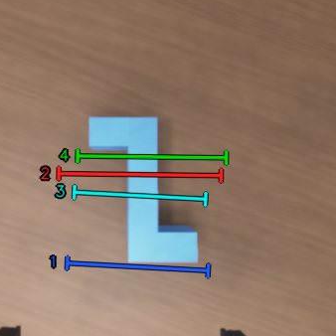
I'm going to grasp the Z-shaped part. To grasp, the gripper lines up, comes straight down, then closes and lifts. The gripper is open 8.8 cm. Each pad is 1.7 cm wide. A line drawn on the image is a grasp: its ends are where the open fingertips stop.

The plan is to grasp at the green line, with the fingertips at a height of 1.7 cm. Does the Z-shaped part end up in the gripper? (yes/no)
yes
